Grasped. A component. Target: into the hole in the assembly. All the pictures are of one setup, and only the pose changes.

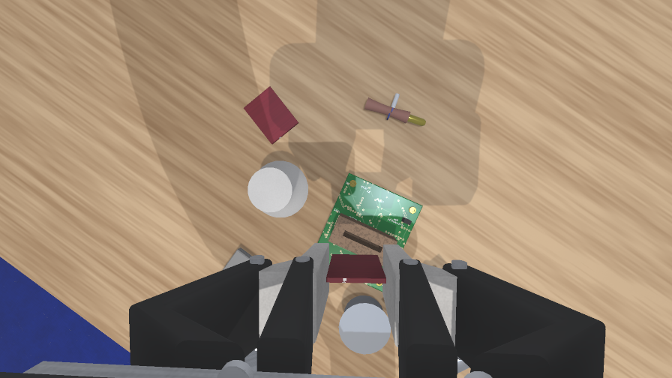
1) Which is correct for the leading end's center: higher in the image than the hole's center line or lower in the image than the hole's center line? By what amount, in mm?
2.4 mm lower

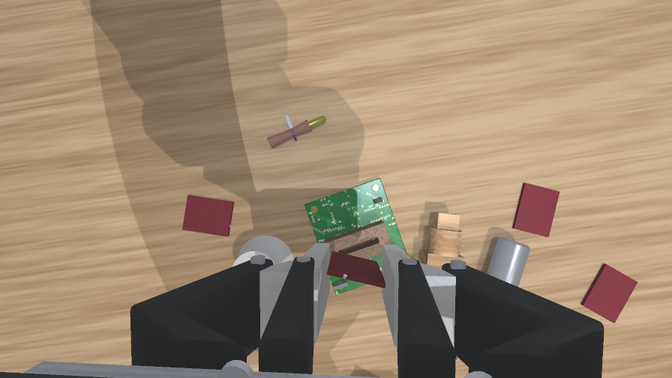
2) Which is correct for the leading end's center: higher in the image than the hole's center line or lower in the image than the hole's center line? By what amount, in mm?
1.1 mm lower

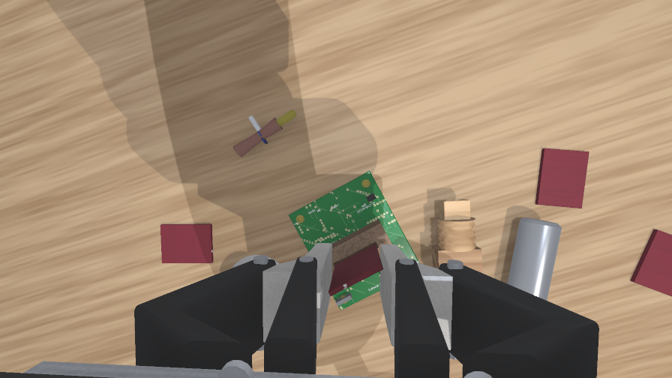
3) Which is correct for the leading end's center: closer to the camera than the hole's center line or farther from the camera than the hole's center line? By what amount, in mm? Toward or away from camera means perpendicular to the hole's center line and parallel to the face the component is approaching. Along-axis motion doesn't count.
0.2 mm farther

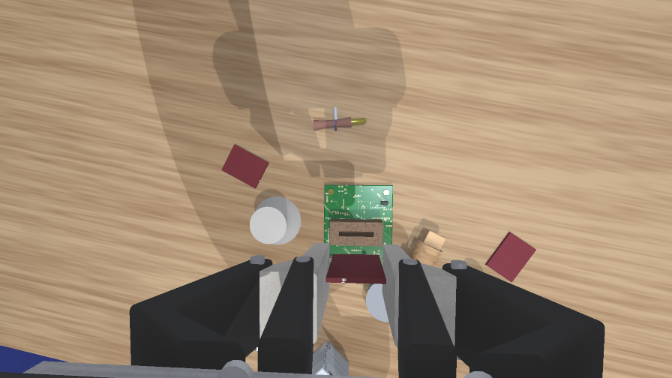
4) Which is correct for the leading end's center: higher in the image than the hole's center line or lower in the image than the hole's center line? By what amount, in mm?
0.0 mm

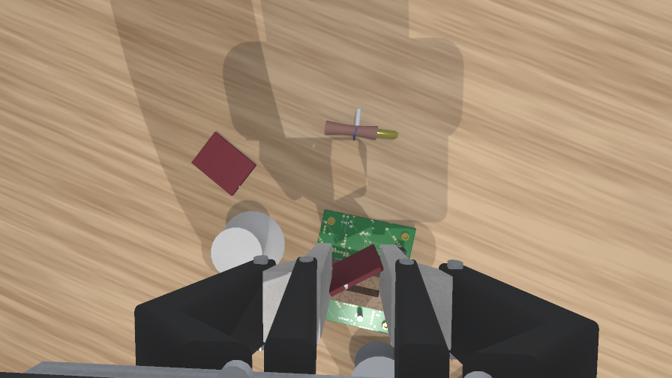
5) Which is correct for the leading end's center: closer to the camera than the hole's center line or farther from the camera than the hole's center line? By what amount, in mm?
18.1 mm closer

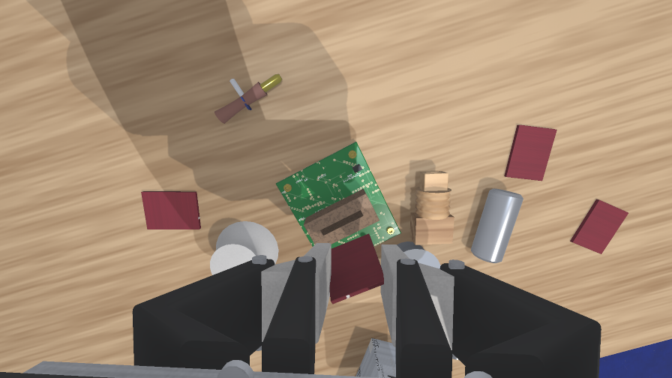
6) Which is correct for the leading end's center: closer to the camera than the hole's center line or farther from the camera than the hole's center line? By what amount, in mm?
6.5 mm farther

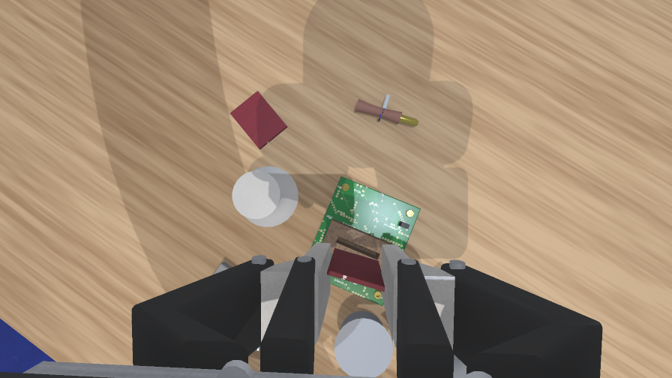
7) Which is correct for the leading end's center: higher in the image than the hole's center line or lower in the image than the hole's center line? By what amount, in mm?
2.5 mm lower
